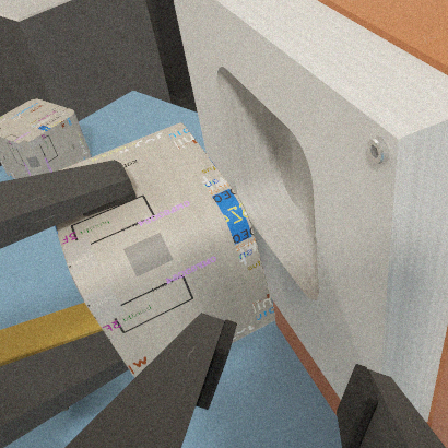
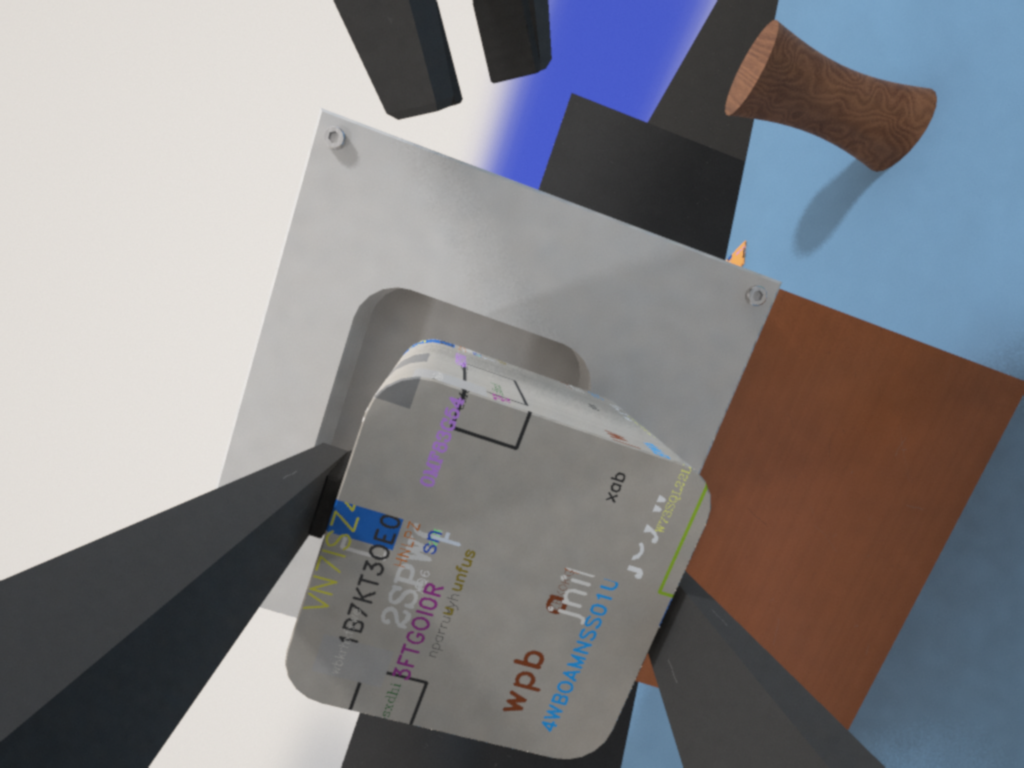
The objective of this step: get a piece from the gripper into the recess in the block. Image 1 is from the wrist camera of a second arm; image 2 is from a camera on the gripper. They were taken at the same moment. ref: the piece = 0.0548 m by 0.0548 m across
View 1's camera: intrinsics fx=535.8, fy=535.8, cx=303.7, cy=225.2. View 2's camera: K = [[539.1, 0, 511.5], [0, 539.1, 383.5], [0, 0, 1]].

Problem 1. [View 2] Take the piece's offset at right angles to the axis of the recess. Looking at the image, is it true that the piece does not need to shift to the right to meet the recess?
Yes
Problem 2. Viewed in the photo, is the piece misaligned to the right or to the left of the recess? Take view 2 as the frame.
Right
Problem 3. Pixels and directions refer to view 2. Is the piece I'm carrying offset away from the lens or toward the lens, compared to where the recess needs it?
It's offset away from the lens.
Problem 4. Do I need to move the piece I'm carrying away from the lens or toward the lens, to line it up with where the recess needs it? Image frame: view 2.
I need to move it toward the lens.
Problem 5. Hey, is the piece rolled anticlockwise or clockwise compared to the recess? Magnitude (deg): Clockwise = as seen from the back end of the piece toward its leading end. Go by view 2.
Clockwise, 1 deg
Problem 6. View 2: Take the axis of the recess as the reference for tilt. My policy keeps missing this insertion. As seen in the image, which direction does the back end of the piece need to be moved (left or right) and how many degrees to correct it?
Left, 4 degrees
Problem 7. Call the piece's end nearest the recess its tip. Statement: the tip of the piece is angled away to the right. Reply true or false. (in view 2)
false
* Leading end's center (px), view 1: (228, 222)
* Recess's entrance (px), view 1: (266, 185)
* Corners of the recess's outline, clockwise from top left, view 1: (212, 55), (311, 149), (320, 314), (239, 206)
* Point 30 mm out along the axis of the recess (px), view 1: (175, 219)
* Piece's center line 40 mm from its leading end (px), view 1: (109, 276)
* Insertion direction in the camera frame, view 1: [0.87, -0.37, 0.33]
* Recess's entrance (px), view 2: (448, 432)
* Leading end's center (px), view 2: (486, 477)
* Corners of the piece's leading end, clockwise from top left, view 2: (411, 329), (634, 407), (551, 607), (337, 547)
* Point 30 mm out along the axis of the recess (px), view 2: (434, 470)
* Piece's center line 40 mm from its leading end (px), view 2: (497, 567)
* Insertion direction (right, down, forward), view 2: [-0.02, -0.18, 0.98]
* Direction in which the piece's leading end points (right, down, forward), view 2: [-0.09, -0.20, 0.98]
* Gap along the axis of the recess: 13.5 mm
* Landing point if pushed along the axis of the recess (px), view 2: (487, 459)
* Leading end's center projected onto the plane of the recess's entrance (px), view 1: (265, 207)
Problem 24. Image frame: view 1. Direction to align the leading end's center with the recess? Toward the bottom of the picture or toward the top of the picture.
Up
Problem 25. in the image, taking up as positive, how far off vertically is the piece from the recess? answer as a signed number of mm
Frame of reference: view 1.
-6.6 mm
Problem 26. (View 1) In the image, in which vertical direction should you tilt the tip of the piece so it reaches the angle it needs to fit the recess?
Down
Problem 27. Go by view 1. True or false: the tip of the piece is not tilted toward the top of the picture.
False
